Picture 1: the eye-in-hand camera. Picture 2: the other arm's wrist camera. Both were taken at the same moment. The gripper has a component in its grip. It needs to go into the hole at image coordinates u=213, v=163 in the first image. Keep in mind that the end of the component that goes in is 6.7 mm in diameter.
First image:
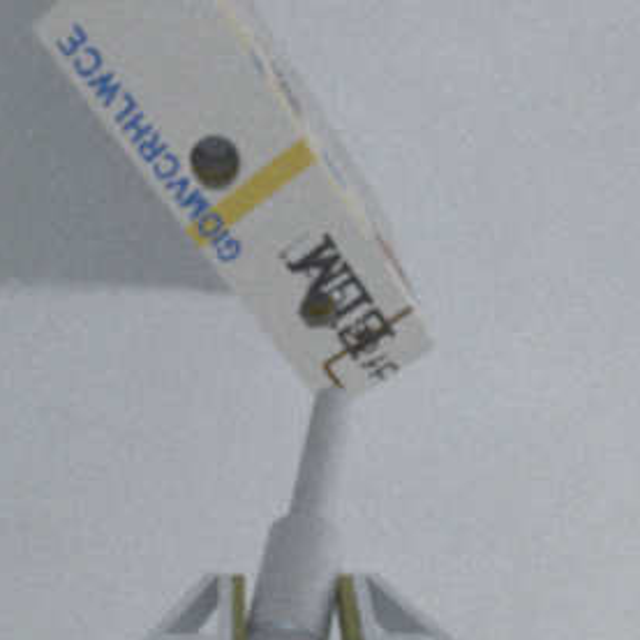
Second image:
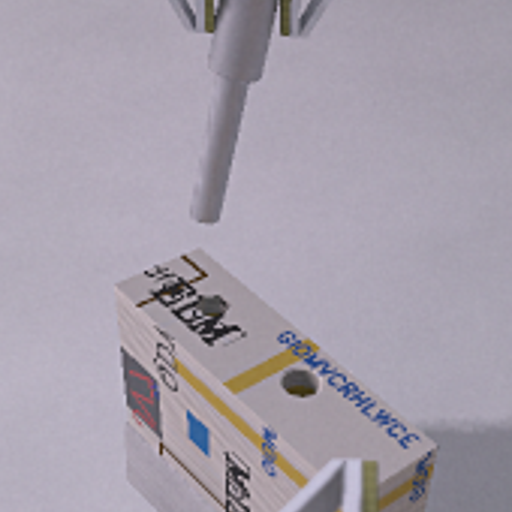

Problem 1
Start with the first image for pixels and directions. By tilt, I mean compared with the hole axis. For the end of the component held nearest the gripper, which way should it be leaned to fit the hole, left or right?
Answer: right
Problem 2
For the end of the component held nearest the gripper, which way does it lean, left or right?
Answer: left
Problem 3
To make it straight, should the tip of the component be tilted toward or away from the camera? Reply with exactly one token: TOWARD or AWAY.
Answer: AWAY
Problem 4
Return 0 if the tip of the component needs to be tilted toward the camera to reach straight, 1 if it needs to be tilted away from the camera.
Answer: 1
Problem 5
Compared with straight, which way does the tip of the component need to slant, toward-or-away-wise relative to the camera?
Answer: Away from the camera
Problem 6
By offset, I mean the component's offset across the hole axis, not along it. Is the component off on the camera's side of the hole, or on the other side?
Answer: the other side
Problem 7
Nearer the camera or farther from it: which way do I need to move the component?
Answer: Nearer the camera.
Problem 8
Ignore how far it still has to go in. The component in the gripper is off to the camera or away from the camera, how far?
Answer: Away from the camera, 35 mm.
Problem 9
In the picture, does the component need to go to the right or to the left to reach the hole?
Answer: It needs to go to the left.
